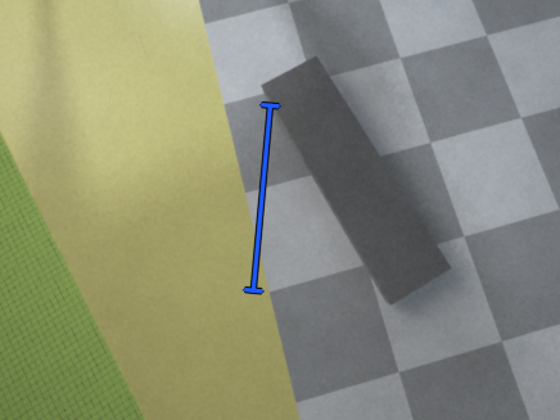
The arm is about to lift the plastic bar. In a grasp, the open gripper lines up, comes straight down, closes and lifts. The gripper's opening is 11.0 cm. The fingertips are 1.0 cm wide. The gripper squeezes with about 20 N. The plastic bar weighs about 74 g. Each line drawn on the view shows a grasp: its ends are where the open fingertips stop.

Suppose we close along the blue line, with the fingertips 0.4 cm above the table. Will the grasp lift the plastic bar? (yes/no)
no
